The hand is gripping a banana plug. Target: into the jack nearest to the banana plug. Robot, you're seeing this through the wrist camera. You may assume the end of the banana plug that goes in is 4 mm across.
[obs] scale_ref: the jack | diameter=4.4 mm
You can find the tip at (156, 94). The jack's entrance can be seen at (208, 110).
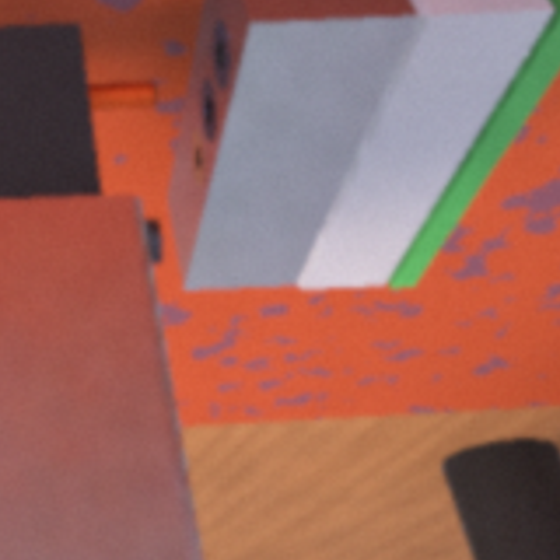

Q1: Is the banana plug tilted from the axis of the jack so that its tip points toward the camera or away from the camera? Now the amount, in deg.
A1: Unclear from this view: somewhere between 17° toward and 15° away. A closer look or another angle would help.
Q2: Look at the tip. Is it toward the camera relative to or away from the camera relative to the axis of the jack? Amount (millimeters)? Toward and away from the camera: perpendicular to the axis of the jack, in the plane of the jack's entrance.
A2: Unclear from this view: somewhere between 9.0 mm toward and 1.0 mm away. A closer look or another angle would help.
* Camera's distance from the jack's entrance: 13.3 cm
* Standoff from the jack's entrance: 8.0 mm
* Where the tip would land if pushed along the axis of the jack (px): (209, 91)
